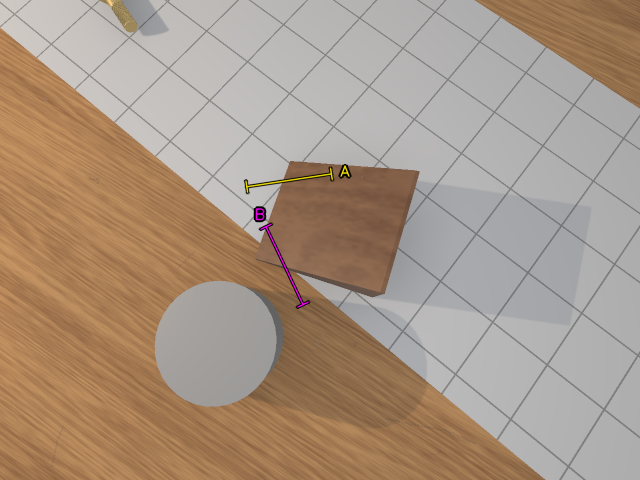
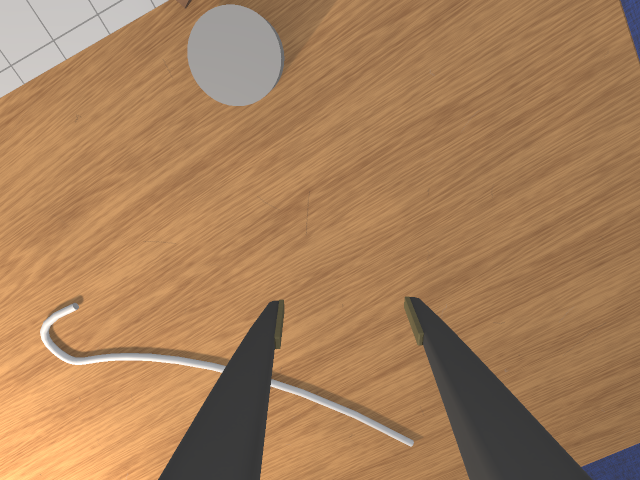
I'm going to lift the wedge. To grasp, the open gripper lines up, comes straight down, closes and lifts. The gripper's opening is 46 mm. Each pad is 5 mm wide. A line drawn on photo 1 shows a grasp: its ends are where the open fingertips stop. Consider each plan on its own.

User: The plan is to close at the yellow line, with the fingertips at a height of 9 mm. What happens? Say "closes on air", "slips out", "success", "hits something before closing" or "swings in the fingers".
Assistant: hits something before closing

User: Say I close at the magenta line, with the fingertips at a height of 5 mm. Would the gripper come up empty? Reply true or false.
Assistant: true
